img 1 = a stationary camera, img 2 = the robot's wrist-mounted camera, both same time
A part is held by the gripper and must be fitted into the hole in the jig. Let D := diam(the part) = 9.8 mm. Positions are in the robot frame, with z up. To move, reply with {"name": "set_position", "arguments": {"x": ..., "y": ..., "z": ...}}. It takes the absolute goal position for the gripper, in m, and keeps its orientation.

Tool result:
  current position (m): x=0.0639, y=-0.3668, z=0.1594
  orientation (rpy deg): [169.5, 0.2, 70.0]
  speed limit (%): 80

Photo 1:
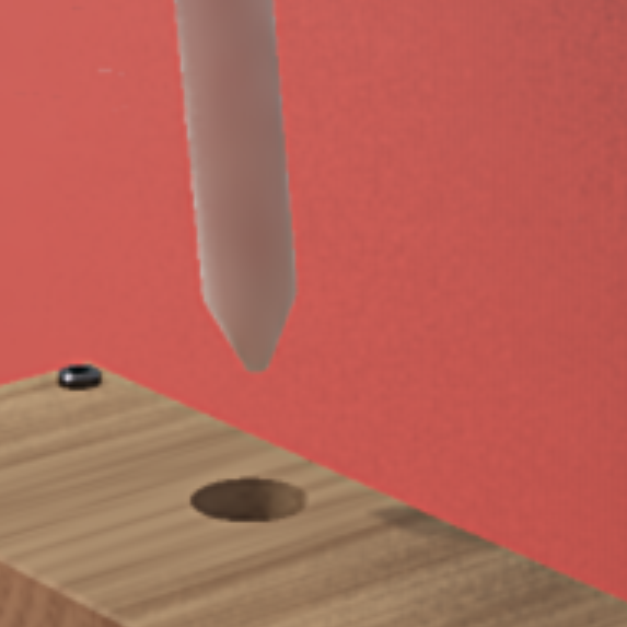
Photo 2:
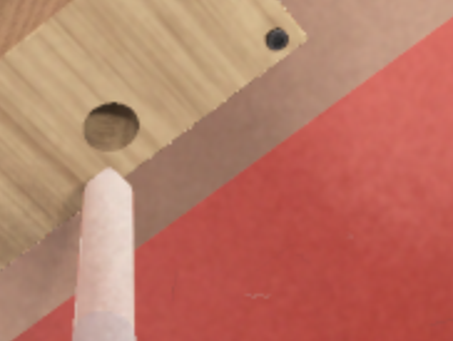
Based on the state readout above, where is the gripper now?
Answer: x=0.0639, y=-0.3668, z=0.1594
